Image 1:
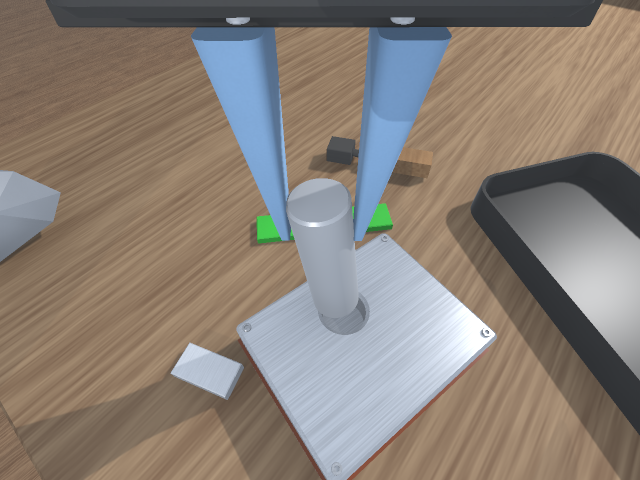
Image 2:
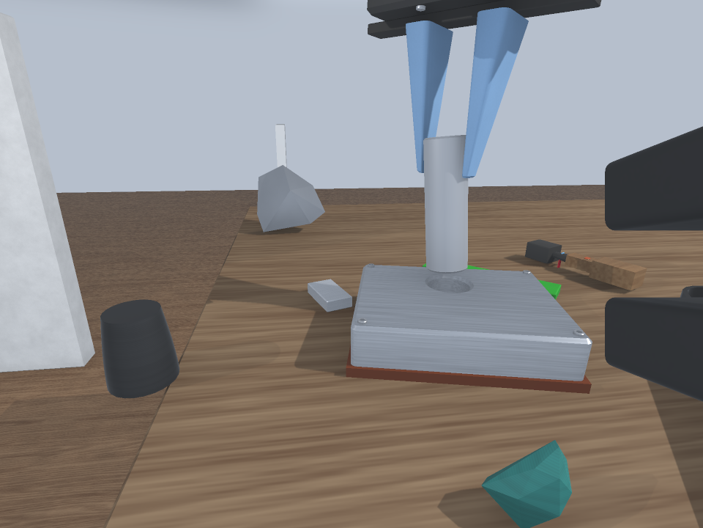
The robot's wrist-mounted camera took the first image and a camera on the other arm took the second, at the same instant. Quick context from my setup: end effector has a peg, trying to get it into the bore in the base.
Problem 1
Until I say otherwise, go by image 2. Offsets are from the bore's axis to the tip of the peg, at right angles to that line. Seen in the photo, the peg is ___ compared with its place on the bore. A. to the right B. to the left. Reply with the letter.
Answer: B
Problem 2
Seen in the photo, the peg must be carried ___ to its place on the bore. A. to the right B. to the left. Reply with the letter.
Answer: A
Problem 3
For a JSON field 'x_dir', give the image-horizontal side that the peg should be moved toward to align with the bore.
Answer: right
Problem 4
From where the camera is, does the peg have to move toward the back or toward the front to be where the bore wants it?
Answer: front
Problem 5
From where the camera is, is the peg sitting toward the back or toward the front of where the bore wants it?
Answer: back
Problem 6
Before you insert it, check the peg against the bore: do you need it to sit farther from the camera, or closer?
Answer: Closer
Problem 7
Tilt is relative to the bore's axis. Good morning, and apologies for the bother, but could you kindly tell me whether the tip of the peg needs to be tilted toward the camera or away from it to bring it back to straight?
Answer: Away
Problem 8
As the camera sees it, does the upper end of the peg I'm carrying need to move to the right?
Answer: Yes
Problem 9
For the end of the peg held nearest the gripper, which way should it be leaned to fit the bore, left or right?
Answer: right
